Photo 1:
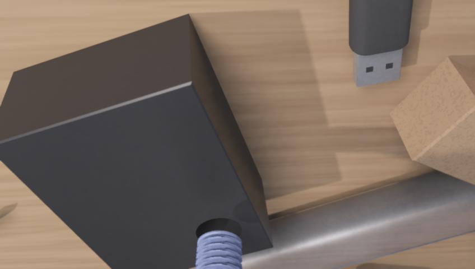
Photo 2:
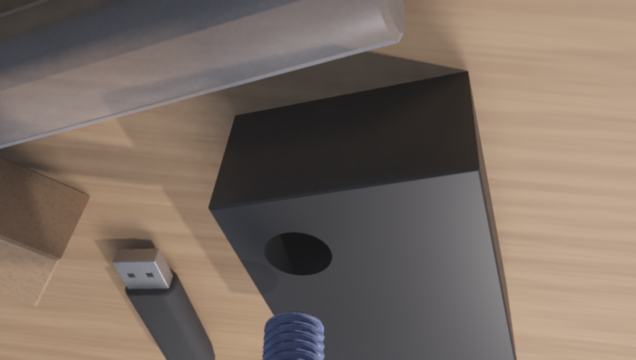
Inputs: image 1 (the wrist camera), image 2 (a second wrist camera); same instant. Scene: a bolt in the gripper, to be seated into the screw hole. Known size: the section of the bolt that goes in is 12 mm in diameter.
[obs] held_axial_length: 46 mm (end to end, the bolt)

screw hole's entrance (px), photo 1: [218, 231]
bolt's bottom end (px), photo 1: [219, 242]
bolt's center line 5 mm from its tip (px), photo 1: [219, 259]
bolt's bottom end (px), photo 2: [294, 326]
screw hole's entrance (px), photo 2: [298, 254]
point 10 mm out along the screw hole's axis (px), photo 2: [291, 297]
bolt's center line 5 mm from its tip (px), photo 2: [293, 349]
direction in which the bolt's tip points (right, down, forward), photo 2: [0.00, -0.70, 0.71]
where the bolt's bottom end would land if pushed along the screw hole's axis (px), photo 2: [300, 285]
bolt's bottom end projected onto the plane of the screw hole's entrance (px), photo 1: [217, 211]
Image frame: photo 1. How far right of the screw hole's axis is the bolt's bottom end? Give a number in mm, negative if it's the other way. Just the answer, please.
0.0
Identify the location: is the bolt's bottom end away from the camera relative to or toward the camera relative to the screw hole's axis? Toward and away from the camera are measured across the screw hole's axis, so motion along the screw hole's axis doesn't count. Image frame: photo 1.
toward
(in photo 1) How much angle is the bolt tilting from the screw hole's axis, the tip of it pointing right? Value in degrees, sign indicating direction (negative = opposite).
+5
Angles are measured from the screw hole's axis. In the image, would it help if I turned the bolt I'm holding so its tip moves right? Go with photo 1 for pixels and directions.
No
